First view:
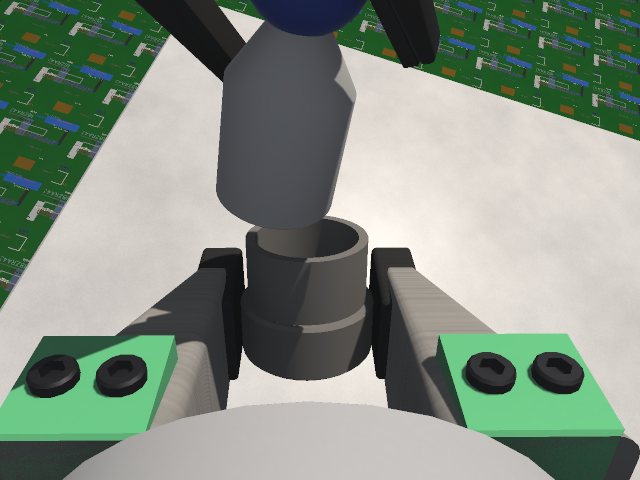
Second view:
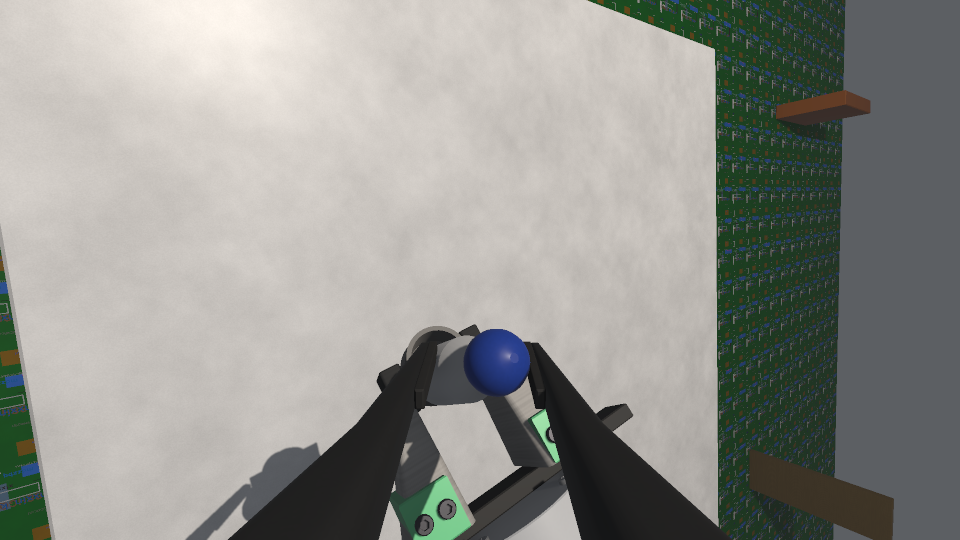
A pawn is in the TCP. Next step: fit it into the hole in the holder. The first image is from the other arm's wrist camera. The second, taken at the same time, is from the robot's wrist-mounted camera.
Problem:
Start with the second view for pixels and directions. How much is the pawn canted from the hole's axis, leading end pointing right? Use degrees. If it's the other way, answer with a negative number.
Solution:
-19

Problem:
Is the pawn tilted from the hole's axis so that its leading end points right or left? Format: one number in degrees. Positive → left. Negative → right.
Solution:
19

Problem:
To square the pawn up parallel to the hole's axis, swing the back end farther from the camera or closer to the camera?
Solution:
farther

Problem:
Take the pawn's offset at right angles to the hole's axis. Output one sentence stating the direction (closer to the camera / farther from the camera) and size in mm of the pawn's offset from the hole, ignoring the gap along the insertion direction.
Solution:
The pawn is 9.7 mm closer to the camera.

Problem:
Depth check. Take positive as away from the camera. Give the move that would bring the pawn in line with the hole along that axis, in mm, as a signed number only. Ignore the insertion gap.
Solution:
+9.7
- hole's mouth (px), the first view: (306, 236)
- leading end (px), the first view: (274, 194)
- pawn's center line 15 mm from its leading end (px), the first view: (286, 114)
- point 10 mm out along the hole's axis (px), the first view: (306, 185)
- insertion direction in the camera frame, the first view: [0.00, 0.92, 0.40]
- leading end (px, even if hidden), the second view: (441, 374)
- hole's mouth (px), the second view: (438, 355)
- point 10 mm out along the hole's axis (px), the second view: (442, 346)
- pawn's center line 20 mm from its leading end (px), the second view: (468, 368)
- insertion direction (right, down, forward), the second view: [-0.20, 0.48, 0.85]
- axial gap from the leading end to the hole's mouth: 11.2 mm
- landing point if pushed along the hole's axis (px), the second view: (437, 383)
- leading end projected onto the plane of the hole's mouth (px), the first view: (275, 255)

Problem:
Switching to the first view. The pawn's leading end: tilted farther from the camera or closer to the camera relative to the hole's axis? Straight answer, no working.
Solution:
farther

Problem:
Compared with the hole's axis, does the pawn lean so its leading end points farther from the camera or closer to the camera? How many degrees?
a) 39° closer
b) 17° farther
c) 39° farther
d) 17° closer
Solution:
b
